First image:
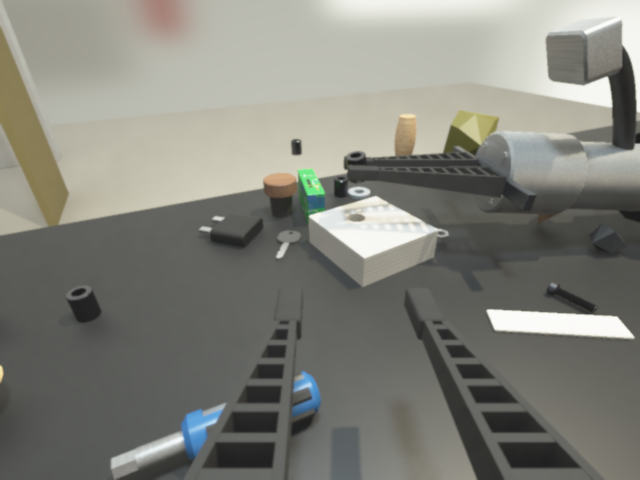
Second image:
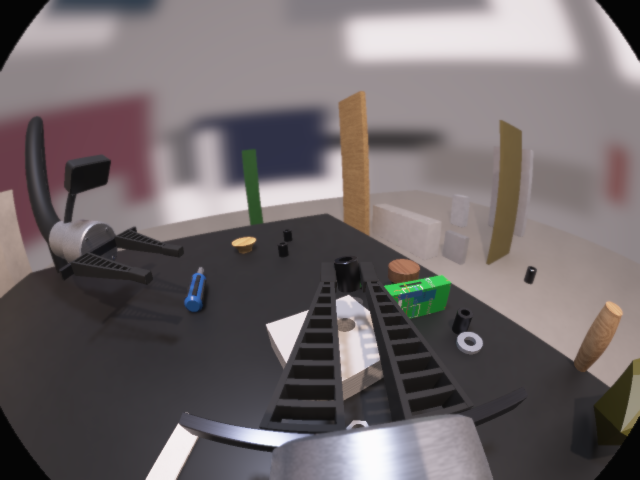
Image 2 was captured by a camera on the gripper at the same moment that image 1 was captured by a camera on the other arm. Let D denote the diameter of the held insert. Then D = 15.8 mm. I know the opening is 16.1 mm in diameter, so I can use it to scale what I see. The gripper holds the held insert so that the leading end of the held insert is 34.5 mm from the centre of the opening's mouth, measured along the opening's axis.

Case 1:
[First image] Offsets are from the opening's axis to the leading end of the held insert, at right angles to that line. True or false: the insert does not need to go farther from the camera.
True
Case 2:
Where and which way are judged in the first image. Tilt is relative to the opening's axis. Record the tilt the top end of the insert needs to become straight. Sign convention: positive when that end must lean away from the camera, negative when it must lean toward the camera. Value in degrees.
8°
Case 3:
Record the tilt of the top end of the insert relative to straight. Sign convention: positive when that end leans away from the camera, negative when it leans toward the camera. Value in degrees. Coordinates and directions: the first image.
-8°
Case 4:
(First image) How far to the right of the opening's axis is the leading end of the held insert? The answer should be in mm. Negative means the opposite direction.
0
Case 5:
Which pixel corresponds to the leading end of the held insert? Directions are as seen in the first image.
(358, 178)
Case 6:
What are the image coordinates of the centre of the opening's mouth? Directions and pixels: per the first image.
(356, 217)
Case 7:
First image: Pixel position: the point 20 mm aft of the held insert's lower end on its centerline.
(355, 155)
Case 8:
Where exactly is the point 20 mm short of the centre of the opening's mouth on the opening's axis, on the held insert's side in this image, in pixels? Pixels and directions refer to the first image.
(357, 196)
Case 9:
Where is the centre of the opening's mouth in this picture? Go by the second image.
(345, 324)
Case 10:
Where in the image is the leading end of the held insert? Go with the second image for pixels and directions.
(349, 287)
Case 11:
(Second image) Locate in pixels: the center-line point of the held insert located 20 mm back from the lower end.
(345, 259)
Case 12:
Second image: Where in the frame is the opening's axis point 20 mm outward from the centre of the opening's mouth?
(345, 304)
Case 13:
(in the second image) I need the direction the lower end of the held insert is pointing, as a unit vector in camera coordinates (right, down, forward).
[0.17, 0.97, 0.19]
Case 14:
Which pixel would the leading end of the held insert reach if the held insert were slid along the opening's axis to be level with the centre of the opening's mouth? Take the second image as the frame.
(349, 324)
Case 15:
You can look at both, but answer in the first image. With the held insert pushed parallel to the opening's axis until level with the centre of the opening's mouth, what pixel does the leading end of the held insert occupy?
(356, 216)
